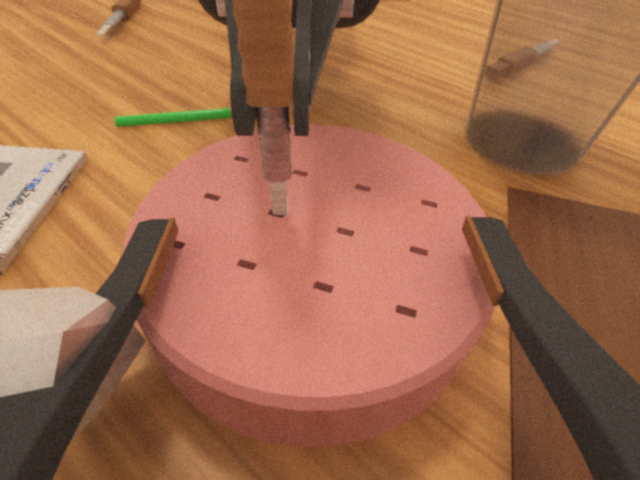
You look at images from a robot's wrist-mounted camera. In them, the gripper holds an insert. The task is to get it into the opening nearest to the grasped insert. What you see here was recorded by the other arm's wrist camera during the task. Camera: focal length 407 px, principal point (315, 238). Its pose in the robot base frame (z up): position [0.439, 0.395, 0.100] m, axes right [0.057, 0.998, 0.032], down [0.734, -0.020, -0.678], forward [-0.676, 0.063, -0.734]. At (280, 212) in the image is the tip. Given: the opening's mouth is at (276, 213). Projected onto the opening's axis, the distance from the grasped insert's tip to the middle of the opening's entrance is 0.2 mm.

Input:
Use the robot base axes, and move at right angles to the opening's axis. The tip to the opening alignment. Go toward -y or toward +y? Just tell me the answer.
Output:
-y
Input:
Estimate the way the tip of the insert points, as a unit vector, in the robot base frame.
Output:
[-0.06, 0.03, -1.00]
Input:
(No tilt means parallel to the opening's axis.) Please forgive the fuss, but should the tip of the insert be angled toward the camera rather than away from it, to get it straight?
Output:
Yes
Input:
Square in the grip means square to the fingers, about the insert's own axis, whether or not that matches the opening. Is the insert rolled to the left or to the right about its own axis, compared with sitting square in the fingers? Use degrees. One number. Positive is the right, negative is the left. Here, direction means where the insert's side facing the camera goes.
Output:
0
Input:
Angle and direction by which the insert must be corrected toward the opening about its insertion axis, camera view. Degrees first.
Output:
19° clockwise
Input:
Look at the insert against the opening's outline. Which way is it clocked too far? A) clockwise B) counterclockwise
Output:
B
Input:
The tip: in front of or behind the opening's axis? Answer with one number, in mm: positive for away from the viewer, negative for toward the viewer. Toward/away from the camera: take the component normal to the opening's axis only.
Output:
0.2
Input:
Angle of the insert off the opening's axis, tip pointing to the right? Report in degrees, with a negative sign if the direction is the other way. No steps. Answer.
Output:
2
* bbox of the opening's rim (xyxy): [266, 209, 285, 218]
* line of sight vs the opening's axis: 46°
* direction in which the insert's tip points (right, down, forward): [-0.01, 0.63, 0.78]
